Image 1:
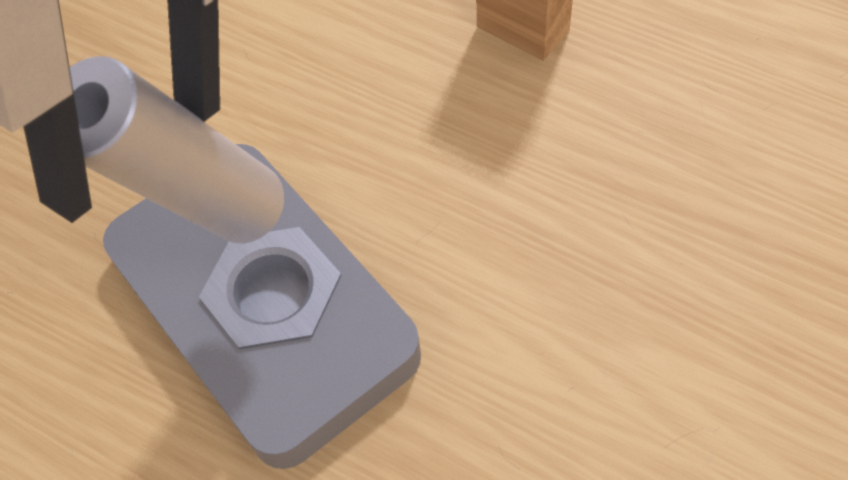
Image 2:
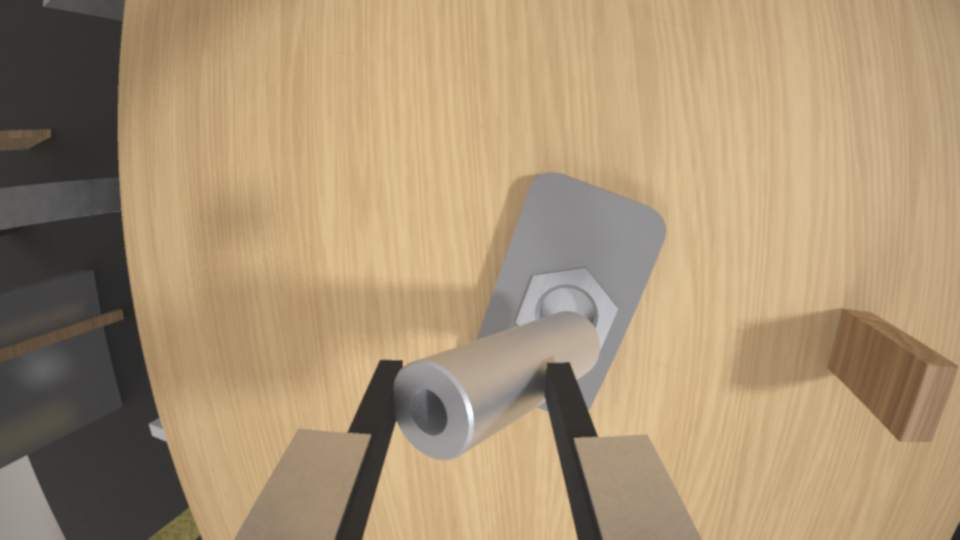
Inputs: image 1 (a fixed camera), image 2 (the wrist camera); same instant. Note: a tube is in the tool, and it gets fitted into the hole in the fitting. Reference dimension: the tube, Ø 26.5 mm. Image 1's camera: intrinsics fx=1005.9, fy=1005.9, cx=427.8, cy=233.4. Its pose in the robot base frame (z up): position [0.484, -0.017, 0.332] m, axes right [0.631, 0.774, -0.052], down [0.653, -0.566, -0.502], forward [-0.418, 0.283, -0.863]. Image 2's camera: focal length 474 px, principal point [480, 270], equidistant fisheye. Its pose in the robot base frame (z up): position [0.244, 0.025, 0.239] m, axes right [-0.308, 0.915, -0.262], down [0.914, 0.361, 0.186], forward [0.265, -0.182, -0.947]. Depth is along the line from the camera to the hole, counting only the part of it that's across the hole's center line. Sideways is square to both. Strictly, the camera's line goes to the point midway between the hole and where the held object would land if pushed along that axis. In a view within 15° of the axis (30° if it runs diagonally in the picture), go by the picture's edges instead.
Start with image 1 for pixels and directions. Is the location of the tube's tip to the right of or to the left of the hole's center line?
Right

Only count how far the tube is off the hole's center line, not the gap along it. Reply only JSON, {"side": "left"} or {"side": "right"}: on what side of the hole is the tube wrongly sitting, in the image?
{"side": "right"}

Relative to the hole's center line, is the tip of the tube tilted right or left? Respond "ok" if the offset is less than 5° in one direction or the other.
Right

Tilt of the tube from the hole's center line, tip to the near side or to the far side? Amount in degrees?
7° to the far side

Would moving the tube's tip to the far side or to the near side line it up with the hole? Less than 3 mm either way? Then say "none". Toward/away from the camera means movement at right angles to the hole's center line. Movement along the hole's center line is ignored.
Near side
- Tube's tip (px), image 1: [246, 203]
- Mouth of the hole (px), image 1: [269, 285]
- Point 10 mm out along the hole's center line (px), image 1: [264, 271]
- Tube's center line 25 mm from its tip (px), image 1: [206, 178]
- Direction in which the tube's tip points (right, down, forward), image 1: [0.30, 0.26, 0.92]
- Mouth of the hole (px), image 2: [566, 315]
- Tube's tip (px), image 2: [568, 344]
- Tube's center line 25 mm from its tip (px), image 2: [538, 359]
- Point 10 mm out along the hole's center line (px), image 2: [564, 321]
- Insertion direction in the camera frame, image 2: [0.26, -0.19, 0.95]
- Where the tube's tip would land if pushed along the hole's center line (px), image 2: [576, 312]
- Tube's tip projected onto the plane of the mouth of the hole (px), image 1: [273, 271]

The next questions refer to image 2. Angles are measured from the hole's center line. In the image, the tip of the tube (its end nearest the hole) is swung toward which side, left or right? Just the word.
right
